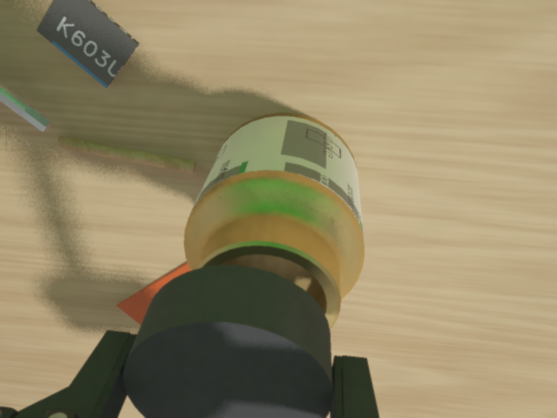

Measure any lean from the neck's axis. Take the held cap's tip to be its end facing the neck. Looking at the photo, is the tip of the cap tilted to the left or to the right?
To the left.

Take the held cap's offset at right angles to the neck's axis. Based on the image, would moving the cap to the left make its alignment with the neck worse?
Yes

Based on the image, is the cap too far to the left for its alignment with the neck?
Yes
